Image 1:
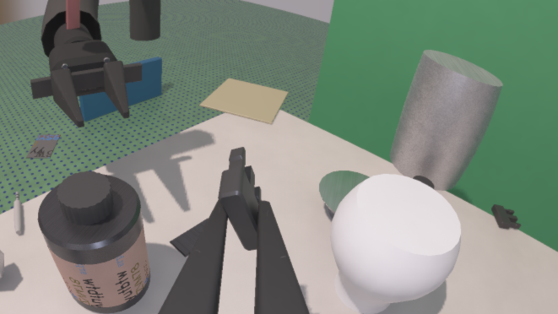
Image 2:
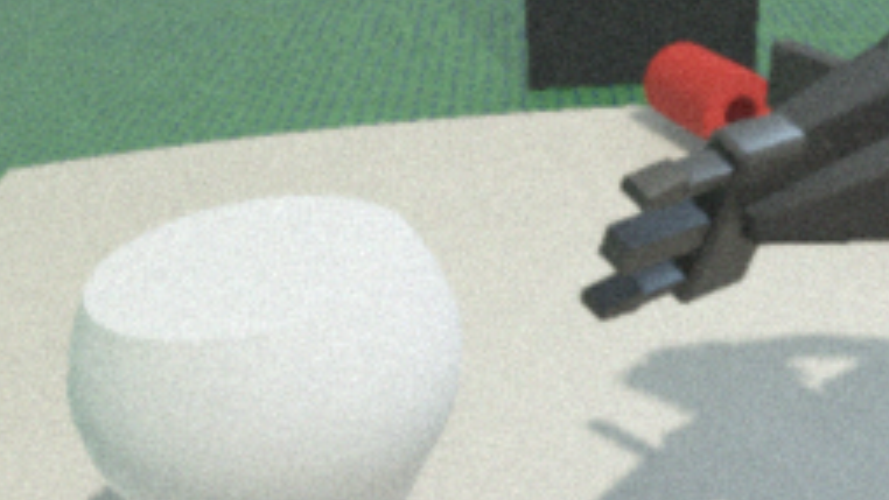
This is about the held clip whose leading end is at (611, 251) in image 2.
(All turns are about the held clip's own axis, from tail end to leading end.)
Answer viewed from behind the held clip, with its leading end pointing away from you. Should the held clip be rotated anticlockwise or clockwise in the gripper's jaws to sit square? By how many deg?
clockwise, 21°
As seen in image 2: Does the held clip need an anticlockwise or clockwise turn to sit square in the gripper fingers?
anticlockwise
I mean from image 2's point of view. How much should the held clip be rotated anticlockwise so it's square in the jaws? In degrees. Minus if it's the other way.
21
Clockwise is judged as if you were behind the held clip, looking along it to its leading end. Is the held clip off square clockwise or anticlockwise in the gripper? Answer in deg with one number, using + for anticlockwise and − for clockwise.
21
